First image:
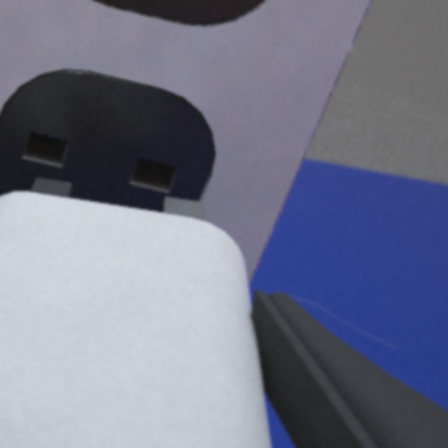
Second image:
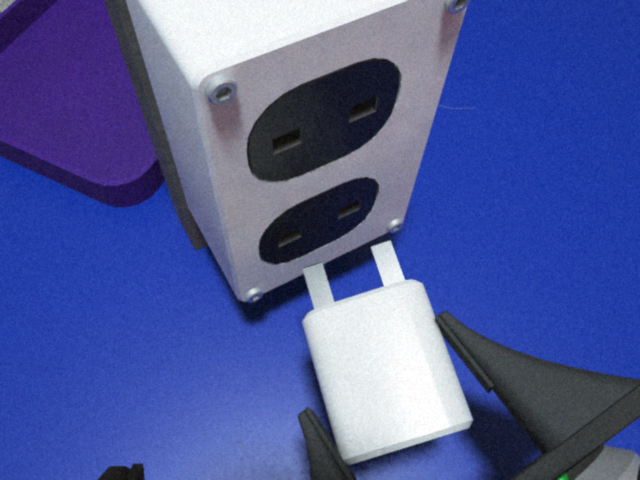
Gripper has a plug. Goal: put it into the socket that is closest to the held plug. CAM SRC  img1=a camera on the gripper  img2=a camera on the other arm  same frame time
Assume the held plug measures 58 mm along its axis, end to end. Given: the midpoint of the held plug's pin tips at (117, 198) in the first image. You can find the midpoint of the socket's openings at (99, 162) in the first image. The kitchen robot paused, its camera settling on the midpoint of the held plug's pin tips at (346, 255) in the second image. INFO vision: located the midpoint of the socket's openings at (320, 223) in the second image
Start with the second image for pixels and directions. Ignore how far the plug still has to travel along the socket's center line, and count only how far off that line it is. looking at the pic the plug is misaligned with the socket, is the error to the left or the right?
to the right
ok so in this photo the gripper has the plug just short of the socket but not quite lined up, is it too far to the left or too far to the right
too far to the right
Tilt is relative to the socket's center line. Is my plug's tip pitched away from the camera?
No.
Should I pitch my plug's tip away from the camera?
Yes.
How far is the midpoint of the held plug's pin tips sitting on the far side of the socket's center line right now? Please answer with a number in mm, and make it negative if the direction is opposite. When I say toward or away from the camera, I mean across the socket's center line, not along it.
0.4
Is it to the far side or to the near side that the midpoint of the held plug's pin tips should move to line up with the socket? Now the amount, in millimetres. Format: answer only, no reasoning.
0.4 mm to the near side
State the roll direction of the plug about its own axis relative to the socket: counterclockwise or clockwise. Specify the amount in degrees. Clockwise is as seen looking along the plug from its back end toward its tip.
13° counterclockwise
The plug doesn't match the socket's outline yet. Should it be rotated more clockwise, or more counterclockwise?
It should be rotated more clockwise.
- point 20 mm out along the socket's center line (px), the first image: (114, 214)
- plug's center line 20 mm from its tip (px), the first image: (100, 272)
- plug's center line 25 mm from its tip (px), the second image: (371, 331)
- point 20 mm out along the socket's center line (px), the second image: (352, 272)
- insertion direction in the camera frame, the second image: [-0.49, -0.76, 0.41]
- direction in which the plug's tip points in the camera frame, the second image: [-0.28, -0.89, 0.36]
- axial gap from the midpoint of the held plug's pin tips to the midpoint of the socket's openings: 14.0 mm
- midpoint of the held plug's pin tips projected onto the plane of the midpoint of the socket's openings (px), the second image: (324, 221)
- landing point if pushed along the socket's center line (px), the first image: (106, 163)
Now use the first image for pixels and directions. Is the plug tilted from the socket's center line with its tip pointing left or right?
right
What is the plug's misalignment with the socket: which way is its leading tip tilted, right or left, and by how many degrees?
Right, 15 degrees
